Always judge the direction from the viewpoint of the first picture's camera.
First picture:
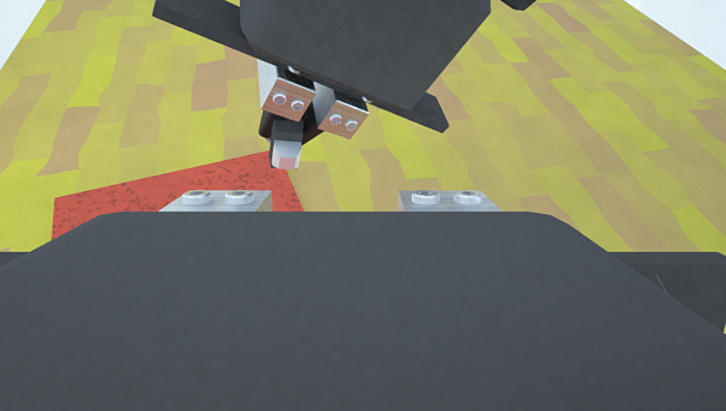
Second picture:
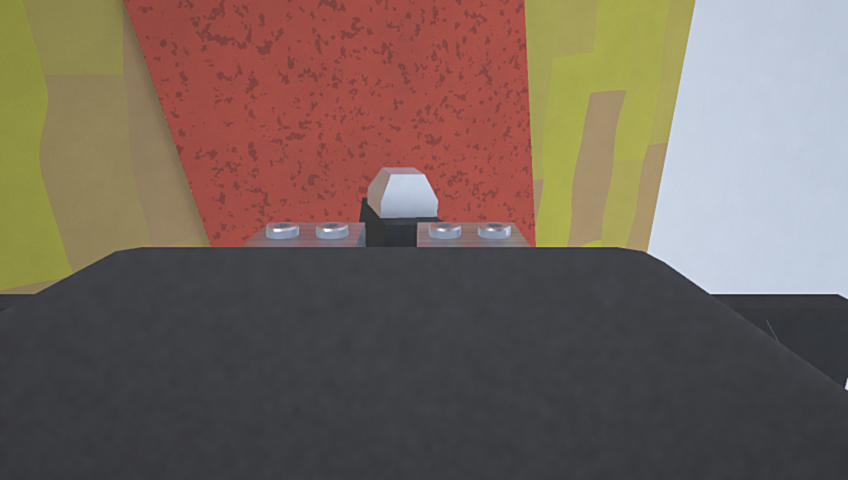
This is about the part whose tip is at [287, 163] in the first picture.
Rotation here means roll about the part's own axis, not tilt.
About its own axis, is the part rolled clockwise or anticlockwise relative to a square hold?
anticlockwise
